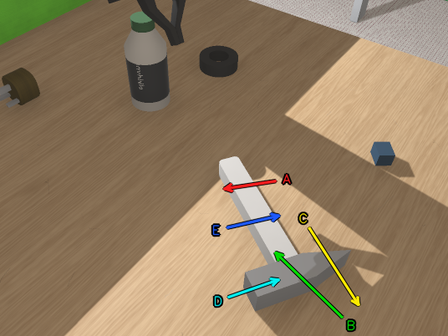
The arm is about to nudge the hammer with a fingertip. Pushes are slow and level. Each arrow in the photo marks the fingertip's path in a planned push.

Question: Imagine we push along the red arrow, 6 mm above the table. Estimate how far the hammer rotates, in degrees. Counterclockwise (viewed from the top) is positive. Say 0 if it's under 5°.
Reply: 17
